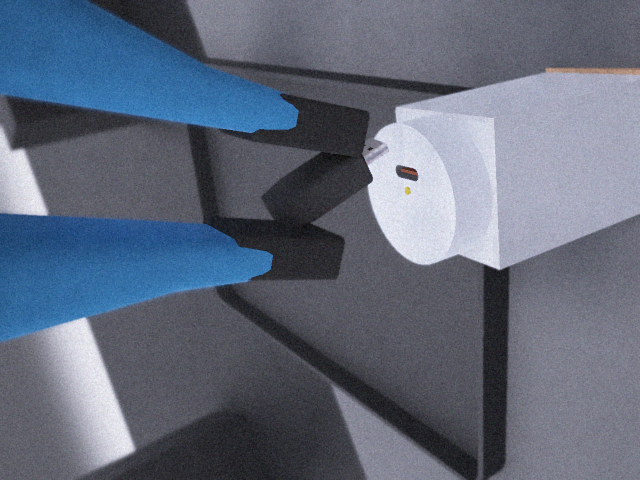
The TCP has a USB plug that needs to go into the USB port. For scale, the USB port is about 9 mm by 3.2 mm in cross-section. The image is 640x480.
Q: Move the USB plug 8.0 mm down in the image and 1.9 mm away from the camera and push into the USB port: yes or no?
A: No. Tilt the USB plug's tail end 18° up in the image and 13° towards the camera, pivoting on its tip. Twist it 2° counterclockwise, as seen from its tail end. Then make that move, and slide it straight in.
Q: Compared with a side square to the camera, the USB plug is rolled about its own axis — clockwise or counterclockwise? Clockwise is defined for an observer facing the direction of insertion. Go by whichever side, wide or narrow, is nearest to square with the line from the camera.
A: clockwise
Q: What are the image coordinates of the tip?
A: (380, 144)
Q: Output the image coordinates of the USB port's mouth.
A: (406, 172)
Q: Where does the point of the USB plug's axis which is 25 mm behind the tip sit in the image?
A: (290, 204)
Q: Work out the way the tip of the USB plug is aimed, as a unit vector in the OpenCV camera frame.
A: [0.81, -0.56, 0.18]
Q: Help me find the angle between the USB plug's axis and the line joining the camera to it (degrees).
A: 71°
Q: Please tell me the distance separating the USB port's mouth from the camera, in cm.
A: 15.5 cm
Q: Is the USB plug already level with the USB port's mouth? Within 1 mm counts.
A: no
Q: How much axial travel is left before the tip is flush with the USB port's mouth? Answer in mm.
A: 6.3 mm
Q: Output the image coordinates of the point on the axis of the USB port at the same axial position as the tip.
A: (384, 179)
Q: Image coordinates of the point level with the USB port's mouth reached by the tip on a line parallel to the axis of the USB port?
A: (402, 138)
